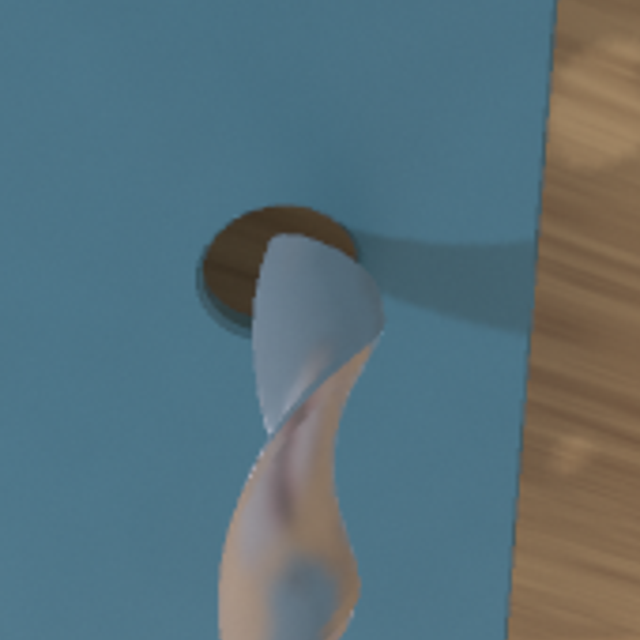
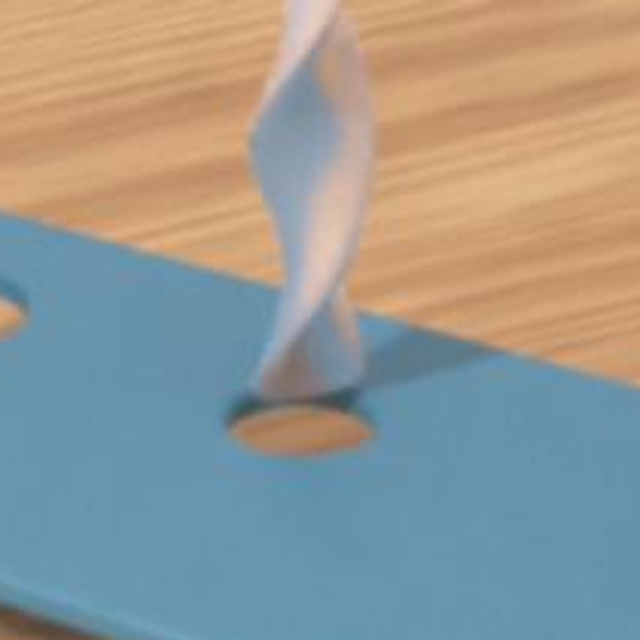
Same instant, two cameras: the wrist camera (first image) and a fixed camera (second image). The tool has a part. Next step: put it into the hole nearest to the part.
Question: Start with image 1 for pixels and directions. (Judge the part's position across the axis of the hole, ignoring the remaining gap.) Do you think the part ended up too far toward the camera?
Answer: Yes
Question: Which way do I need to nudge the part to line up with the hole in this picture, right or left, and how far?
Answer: Left, 3.4 mm
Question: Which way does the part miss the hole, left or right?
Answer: right
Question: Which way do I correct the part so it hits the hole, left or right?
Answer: left
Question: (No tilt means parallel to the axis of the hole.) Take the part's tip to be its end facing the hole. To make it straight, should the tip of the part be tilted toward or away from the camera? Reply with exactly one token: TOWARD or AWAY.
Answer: AWAY
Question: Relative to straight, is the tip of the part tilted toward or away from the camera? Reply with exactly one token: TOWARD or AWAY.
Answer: TOWARD
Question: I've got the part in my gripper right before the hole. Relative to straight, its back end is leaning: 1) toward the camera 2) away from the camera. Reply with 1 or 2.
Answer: 2
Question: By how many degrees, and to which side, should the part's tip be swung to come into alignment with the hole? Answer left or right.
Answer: 8.8 degrees, left
